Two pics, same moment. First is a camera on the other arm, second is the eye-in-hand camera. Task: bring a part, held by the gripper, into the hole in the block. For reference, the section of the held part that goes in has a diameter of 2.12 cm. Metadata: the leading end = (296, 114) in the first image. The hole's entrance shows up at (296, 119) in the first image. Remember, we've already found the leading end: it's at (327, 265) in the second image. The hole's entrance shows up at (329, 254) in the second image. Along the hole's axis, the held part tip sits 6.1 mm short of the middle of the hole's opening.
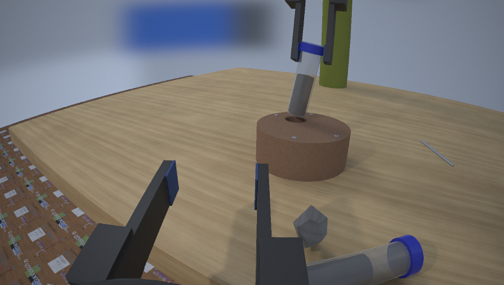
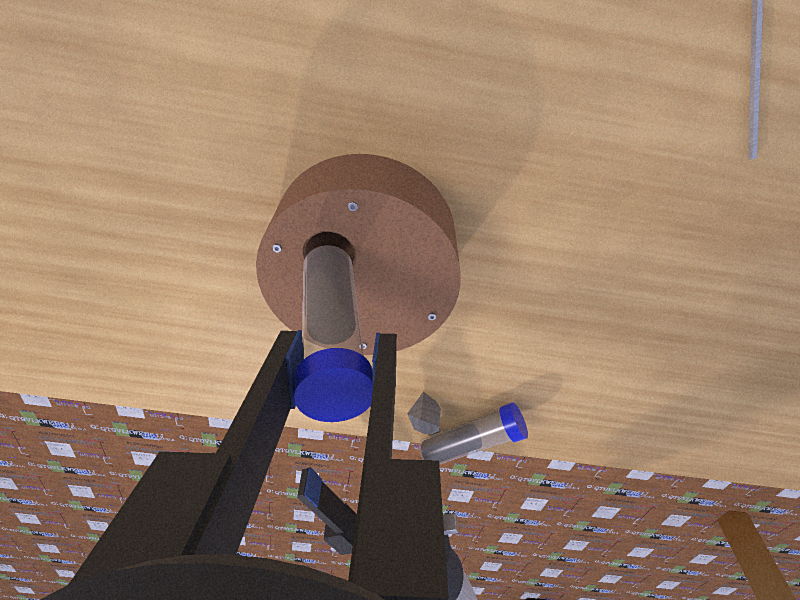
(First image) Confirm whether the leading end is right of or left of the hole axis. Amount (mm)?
left, 0.4 mm
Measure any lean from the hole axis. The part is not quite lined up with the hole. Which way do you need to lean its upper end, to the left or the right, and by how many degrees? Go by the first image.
To the left, 10.4°
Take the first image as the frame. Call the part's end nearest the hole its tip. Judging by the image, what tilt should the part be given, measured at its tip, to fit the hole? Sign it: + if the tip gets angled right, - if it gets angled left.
10.4°
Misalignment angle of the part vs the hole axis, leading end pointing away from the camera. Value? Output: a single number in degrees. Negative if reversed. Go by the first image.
1.5
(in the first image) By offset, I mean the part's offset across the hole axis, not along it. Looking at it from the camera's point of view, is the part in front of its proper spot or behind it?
front
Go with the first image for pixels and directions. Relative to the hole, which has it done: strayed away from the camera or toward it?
toward
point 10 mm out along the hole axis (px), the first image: (296, 110)
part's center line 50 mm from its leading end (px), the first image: (307, 68)
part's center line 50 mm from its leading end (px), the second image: (332, 341)
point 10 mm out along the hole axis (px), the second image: (326, 267)
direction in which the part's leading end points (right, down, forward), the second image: [-0.15, -0.61, 0.78]
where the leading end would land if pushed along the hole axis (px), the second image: (329, 257)
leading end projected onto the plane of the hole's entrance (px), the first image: (295, 119)
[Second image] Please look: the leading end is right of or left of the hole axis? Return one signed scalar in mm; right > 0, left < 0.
0.4
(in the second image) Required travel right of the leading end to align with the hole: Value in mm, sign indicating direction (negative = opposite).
-0.4
